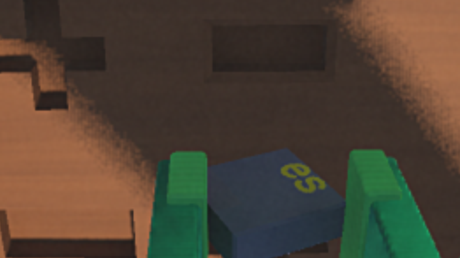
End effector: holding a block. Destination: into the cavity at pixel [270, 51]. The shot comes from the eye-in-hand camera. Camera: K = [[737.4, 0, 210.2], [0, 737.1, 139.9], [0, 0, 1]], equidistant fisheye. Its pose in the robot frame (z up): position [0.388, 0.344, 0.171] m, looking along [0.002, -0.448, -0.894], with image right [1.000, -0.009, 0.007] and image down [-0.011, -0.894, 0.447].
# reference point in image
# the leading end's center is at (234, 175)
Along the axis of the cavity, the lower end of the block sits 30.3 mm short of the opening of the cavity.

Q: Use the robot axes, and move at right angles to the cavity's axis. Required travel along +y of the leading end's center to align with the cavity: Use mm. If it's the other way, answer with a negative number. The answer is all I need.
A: 15
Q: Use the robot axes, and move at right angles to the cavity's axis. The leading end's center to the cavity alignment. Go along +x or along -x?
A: +x
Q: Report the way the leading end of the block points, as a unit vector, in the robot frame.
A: [-0.41, 0.03, -0.91]
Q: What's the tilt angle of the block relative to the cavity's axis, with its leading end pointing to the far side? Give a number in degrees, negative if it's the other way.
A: -6
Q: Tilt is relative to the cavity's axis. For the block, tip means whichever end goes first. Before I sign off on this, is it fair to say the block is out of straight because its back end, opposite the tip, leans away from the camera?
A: Yes
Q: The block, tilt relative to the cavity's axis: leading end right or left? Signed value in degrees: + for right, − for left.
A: -24
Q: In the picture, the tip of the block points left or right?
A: left
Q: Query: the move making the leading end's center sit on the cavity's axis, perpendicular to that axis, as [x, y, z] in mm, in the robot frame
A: [9.0, 14.5, 0.0]
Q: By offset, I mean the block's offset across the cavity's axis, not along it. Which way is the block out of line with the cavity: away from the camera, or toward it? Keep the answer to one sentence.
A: It is out of line away from the camera.
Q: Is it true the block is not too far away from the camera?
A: No
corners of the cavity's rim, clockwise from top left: (211, 28), (328, 27), (326, 74), (212, 75)
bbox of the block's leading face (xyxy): [183, 149, 282, 202]
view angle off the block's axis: 40°
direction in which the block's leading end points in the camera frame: [-0.42, -0.43, 0.80]
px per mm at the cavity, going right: 4.5
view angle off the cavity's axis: 20°
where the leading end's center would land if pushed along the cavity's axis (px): (229, 111)
